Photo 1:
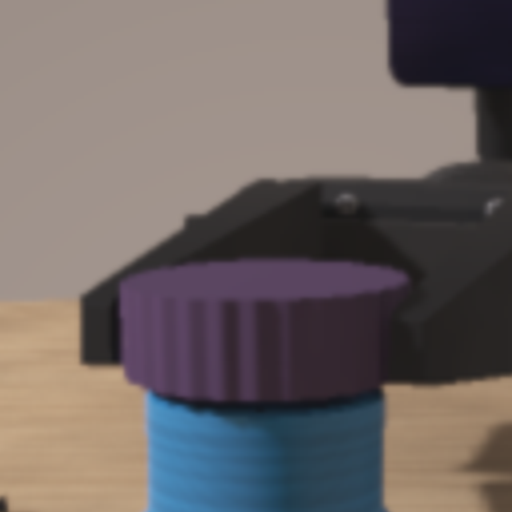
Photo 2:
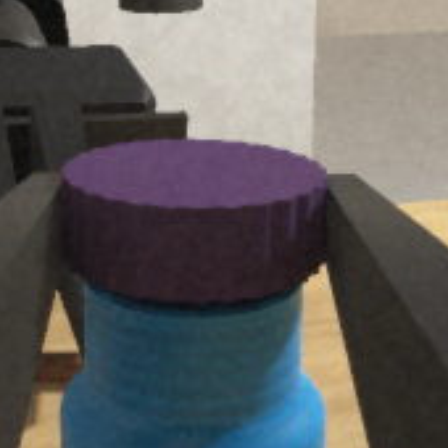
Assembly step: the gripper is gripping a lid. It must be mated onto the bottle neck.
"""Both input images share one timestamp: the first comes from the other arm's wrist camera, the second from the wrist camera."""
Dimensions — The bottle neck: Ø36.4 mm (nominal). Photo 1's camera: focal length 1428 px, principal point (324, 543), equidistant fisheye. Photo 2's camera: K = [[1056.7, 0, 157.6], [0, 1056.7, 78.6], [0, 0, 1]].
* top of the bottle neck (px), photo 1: (265, 387)
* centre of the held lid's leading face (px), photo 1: (266, 369)
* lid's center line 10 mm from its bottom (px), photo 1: (265, 305)
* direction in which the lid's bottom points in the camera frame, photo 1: [0.01, 0.95, 0.32]
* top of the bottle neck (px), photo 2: (193, 267)
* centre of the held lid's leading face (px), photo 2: (192, 252)
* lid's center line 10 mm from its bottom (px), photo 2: (193, 193)
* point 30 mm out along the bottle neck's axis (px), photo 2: (194, 90)
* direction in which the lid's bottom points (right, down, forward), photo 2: [-0.01, 0.98, 0.18]
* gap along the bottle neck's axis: 2.7 mm
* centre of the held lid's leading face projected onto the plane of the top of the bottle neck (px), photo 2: (192, 267)
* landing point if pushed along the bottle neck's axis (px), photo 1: (266, 387)
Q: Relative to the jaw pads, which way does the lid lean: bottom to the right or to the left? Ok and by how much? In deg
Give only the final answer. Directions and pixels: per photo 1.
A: 1 degree right
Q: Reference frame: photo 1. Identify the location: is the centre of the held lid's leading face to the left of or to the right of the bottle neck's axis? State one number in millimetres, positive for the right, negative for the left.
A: 0.1
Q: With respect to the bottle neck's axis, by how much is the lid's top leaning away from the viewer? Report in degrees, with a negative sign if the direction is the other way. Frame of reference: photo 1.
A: -1
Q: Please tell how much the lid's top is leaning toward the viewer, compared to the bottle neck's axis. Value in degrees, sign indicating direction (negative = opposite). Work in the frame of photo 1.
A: 1
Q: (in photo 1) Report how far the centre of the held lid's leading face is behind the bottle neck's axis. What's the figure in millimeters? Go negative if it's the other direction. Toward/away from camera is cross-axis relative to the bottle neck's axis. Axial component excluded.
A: 0.1
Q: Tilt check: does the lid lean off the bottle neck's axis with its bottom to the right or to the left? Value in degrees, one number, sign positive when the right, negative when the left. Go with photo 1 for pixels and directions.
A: 1
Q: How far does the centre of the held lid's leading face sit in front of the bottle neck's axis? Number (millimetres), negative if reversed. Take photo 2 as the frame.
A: 0.1
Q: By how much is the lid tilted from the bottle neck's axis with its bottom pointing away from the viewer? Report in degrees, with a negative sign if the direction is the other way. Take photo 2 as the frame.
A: -1
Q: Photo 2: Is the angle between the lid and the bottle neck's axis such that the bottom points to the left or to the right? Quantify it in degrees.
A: 0 degrees
